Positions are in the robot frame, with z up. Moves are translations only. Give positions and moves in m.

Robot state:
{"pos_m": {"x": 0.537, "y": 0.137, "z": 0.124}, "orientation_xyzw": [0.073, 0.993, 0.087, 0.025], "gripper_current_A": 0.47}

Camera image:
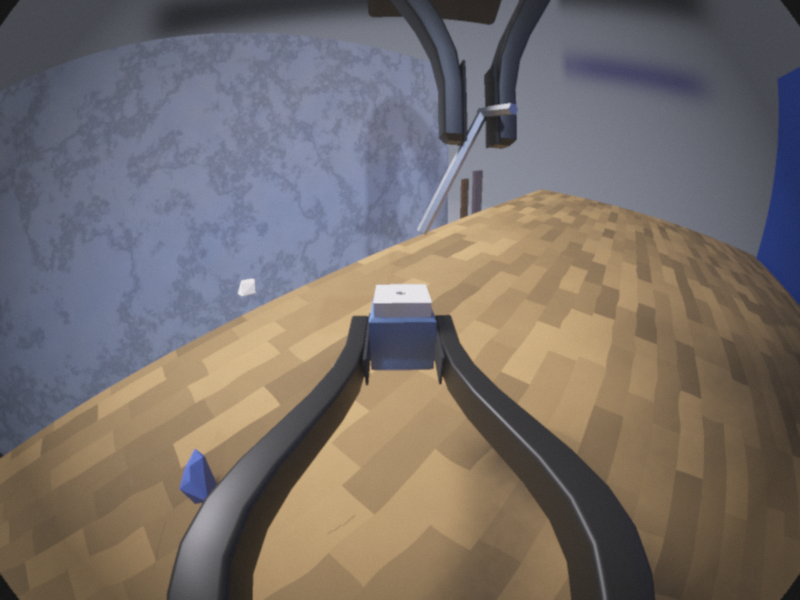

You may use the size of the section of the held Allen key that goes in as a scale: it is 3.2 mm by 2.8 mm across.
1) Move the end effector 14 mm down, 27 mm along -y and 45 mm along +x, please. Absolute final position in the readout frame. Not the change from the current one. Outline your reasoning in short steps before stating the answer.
Now at {"x": 0.537, "y": 0.137, "z": 0.124}
Move by {"x": 0.045, "y": -0.027, "z": -0.014}
x: 0.537 + 0.045 = 0.582
y: 0.137 - 0.027 = 0.110
z: 0.124 - 0.014 = 0.110
So: {"x": 0.582, "y": 0.110, "z": 0.110}
